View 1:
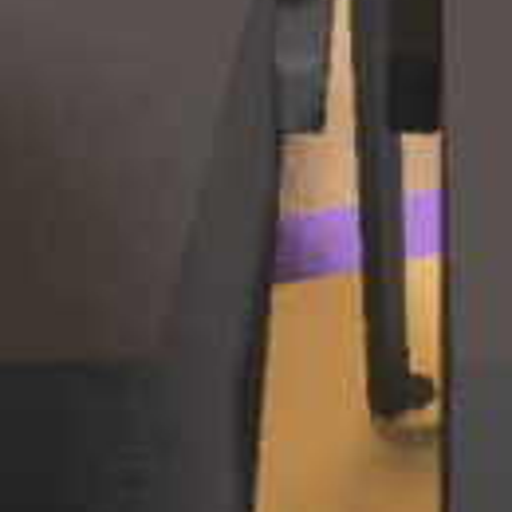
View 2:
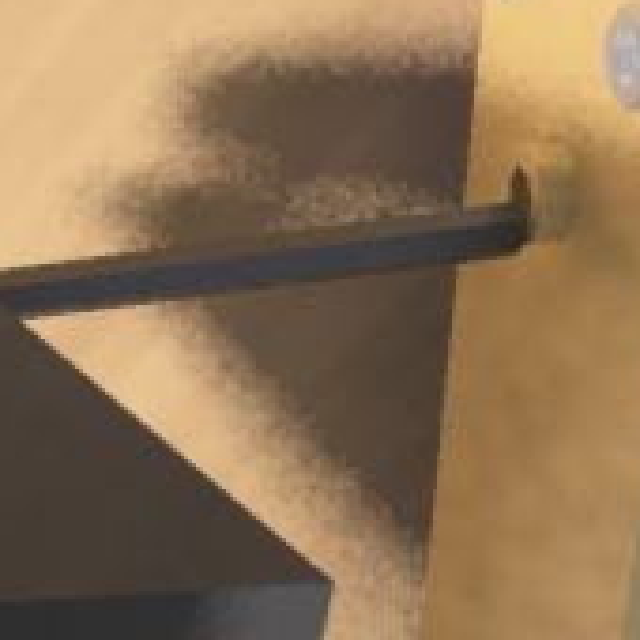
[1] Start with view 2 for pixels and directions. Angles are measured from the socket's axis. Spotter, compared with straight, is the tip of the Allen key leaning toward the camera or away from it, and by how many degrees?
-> Away from the camera, 3°

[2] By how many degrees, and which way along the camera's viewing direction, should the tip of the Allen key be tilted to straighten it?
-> 3° toward the camera

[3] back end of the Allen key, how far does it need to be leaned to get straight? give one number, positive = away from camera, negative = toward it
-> +3°

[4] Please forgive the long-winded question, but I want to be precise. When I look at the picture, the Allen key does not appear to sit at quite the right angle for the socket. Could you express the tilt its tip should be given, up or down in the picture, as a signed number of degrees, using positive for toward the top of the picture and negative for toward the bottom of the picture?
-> -2°

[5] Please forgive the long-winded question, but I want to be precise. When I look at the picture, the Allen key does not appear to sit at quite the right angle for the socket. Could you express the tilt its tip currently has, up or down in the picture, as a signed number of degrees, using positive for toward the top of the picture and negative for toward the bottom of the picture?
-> +2°

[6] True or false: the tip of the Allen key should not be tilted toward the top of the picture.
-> True

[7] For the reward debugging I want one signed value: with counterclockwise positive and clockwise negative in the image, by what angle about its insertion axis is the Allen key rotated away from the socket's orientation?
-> -14°

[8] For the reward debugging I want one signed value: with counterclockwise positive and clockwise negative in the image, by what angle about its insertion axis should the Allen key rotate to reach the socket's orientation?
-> 14°

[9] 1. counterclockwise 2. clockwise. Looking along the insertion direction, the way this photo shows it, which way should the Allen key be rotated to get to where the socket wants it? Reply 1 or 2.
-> 1

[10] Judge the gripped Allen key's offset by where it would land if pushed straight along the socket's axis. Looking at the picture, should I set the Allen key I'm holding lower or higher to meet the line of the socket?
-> higher

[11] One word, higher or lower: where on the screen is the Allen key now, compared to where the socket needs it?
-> lower

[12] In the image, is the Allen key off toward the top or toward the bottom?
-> Bottom
